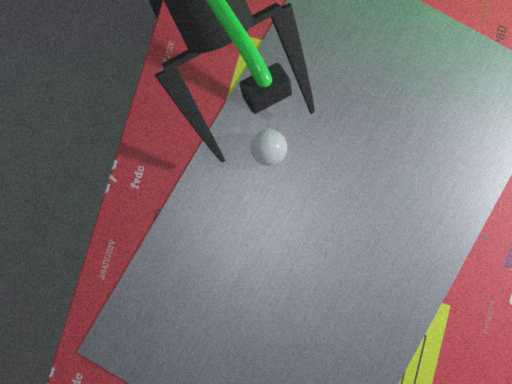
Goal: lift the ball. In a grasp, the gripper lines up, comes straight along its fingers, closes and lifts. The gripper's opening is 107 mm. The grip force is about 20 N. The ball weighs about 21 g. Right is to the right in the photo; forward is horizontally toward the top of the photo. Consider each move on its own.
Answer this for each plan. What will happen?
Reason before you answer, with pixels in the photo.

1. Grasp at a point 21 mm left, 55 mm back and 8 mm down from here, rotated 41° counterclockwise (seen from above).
Open fingertips: [232, 232] and [266, 142]
Their height above the table: 23 mm
Way in: a finger hits the ball at [256, 137].
Answer: A finger hits the ball on the way in.

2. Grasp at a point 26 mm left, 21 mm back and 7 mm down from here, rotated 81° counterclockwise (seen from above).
Open fingertips: [228, 111] and [261, 201]
Their height above the table: 24 mm
Way in: clear.
Between the pads: nothing. They close 8 mm short of it.
Answer: The fingers miss it, and close on air.

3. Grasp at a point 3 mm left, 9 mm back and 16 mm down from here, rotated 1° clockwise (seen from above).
Open fingertips: [223, 169] and [307, 125]
Their height above the table: 14 mm
Way in: clear.
The fingers overlap it by 22 mm from their tips.
Width at the pads: 38 mm
Once gripped, the pads press on it about 15° from head-on.
Weight: about 21 g
Center of mass: [268, 147]
The pads can hold that.
Answer: It's held firmly, and lifts cleanly.
